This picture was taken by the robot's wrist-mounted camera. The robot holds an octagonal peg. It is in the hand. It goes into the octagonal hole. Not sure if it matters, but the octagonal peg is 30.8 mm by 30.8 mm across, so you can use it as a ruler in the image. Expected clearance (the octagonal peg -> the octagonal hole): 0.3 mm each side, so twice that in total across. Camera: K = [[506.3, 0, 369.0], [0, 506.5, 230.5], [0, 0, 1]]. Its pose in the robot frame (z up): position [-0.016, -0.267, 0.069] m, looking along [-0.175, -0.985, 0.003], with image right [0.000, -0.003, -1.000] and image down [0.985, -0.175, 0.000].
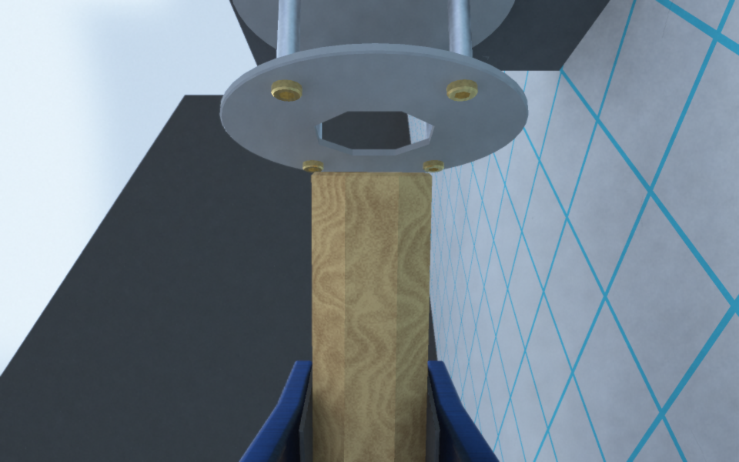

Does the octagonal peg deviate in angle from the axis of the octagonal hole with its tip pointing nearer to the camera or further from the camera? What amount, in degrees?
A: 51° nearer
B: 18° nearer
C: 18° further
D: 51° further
B
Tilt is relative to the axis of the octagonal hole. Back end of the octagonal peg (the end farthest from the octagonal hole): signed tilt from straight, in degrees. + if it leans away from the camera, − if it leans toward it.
18°
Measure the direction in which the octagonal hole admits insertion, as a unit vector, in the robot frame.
[-1.00, -0.02, 0.00]
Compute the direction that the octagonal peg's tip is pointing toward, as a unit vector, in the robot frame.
[-0.96, 0.29, -0.01]
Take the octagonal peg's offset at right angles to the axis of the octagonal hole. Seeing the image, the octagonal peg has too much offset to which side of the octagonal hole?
The left
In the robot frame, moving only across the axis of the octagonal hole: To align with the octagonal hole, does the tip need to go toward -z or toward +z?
-z
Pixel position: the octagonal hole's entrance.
(374, 135)
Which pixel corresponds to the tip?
(371, 172)
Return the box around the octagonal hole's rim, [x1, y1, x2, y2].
[314, 111, 433, 155]
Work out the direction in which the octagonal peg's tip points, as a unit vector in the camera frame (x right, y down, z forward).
[0.01, -0.99, -0.12]
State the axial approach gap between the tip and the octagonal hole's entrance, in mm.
10.8 mm
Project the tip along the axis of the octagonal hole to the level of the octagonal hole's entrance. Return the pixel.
(371, 134)
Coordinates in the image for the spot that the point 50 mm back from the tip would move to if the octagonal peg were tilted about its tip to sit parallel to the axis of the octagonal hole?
(372, 365)
